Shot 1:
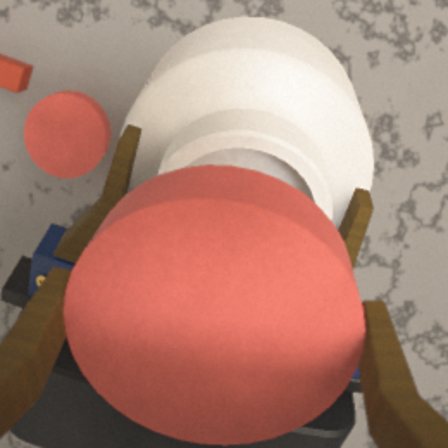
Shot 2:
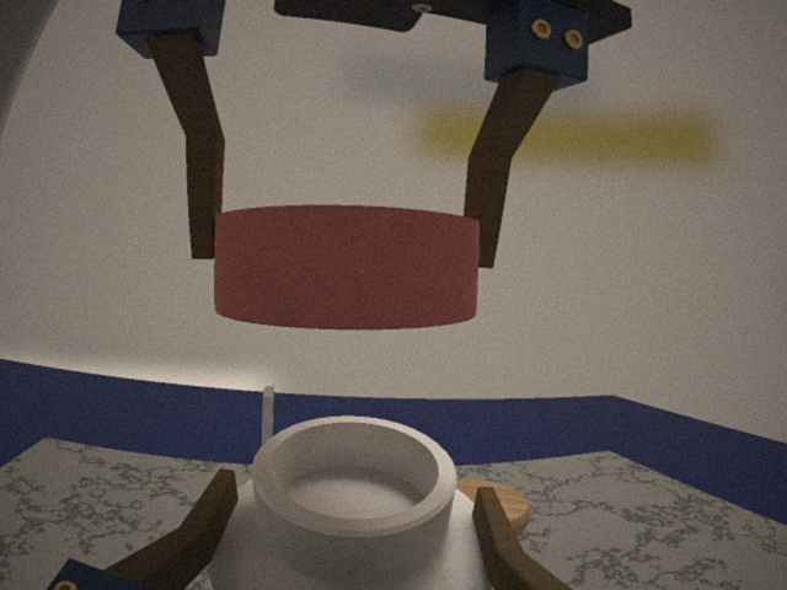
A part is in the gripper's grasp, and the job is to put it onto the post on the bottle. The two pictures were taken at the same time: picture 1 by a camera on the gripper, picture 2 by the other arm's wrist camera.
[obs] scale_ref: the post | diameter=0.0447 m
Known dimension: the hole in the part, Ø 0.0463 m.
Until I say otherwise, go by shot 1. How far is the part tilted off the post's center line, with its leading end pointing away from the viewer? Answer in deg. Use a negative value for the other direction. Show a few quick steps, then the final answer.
If it were straight, the part would be seen about 38° from end-on
It's seen about 30° from end-on
Its tail end leans 38 - 30 = 8° toward the viewer, so its leading end points away from the viewer
Answer: +8
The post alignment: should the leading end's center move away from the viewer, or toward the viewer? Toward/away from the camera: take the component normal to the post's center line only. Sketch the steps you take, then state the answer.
Shot 1: leading end at (219, 288), post at (240, 216)
Shot 2: leading end at (345, 309), post at (354, 463)
Let g be the gap along the axis, d the offset away from shot 1's camera, and s the offset to the right in shot 1
s ≈ -2.7 mm
In shot 1 it looks 14.4 mm out along the axis: 0.52 g + 0.85 d + 0.01 s = 14.4
In shot 2 it looks 29.4 mm out along the axis: 0.82 g - 0.57 d + 0.07 s = 29.4
Solving: g = 33.6 mm, d = -3.6 mm
Answer: Away
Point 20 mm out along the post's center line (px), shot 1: (235, 264)
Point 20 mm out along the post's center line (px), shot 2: (358, 380)
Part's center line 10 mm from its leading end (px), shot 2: (346, 258)
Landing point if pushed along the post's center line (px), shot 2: (340, 454)
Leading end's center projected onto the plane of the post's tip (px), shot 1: (230, 202)
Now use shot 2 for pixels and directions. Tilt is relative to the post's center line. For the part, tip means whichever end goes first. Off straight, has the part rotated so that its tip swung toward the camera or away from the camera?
Toward the camera
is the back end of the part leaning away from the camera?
yes
